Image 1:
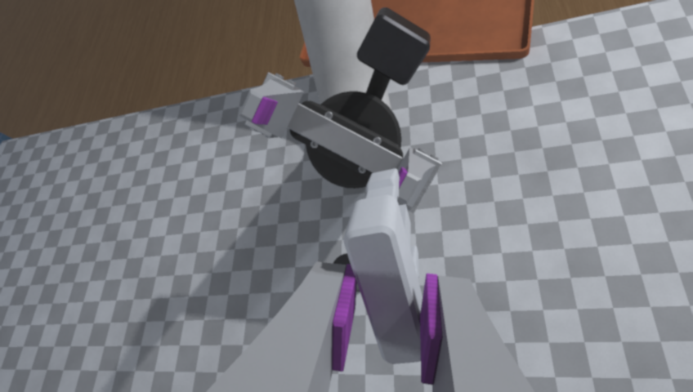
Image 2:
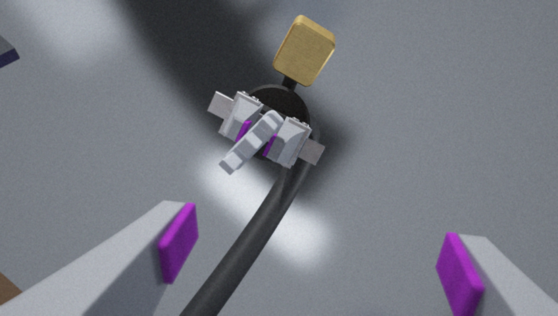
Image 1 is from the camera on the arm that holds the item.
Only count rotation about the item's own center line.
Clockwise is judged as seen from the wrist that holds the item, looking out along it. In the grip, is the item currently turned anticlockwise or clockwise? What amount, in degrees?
18° anticlockwise

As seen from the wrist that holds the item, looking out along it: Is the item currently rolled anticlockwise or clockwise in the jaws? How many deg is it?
18° anticlockwise
